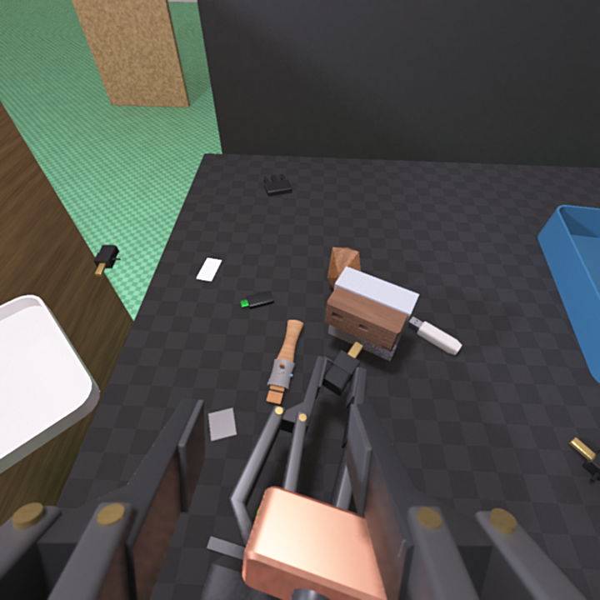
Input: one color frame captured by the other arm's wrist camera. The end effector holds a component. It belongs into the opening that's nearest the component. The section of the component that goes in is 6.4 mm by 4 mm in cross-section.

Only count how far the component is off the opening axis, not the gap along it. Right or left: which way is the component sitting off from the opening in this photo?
right

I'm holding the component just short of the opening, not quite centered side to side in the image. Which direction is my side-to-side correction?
Leftward.

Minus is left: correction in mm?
-2.9 mm

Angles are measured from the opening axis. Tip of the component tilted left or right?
Right
